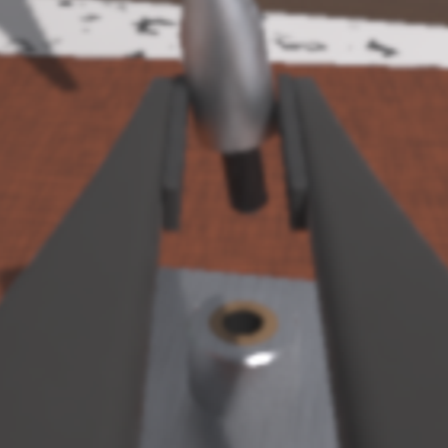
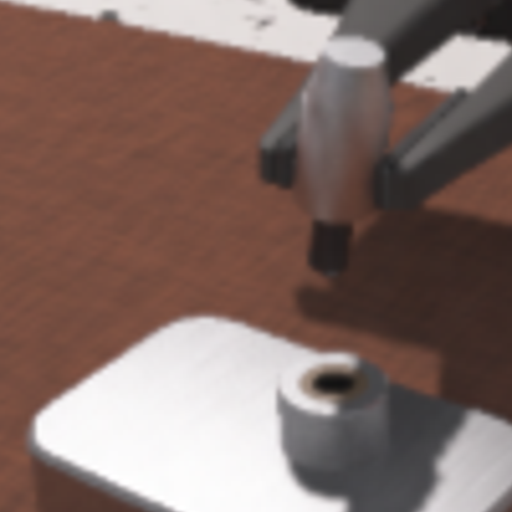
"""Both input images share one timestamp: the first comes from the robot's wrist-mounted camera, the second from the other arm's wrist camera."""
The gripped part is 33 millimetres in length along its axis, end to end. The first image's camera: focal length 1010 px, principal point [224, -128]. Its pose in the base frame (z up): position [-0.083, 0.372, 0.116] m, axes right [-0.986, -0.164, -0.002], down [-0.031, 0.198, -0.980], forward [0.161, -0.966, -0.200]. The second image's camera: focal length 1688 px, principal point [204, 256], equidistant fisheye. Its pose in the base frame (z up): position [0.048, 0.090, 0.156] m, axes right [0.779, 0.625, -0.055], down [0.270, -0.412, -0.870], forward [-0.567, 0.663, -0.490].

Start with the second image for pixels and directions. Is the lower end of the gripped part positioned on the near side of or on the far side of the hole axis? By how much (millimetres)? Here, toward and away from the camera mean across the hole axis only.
Far side, 1 mm
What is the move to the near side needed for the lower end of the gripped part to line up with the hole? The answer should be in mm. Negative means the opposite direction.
1
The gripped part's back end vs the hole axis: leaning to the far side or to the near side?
Near side
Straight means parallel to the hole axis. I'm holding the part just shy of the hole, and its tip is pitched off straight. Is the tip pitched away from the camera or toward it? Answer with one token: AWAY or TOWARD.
AWAY
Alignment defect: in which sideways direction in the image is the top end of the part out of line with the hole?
Right
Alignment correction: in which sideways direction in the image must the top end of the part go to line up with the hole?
Left
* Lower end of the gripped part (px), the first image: [250, 207]
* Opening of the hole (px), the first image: [243, 322]
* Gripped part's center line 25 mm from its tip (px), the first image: [221, 33]
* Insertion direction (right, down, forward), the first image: [0.00, 0.98, 0.20]
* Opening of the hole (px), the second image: [333, 383]
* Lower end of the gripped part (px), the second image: [326, 267]
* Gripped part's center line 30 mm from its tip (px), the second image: [351, 70]
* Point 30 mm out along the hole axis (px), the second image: [329, 189]
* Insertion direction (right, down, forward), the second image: [0.05, 0.87, 0.49]
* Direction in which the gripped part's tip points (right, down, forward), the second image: [-0.06, 0.81, 0.58]
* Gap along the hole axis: 18 mm
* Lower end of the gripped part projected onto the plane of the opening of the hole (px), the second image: [329, 380]
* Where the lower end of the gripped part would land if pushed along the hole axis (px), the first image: [249, 324]
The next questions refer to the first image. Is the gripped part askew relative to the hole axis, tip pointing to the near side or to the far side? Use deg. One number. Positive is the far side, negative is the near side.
-2
